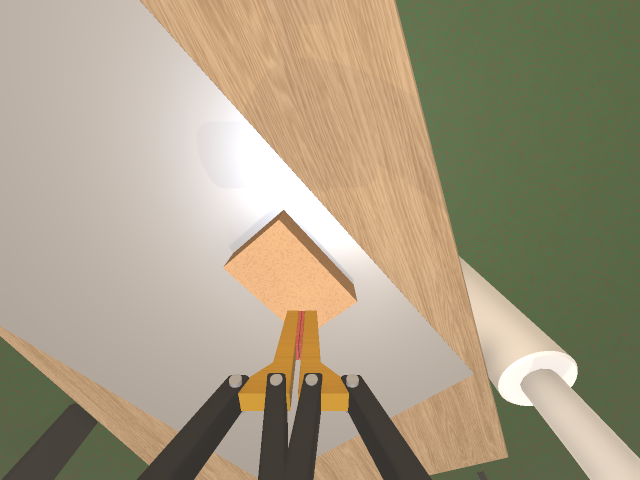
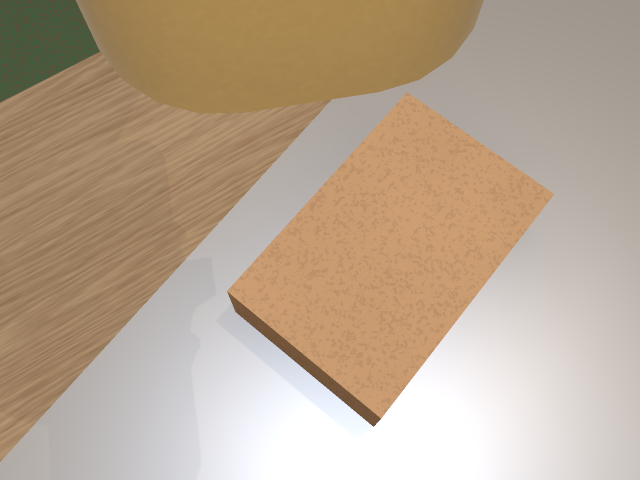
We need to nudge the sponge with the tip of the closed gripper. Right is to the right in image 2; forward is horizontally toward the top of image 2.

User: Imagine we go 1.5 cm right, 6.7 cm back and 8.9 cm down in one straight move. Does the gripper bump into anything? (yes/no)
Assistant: no
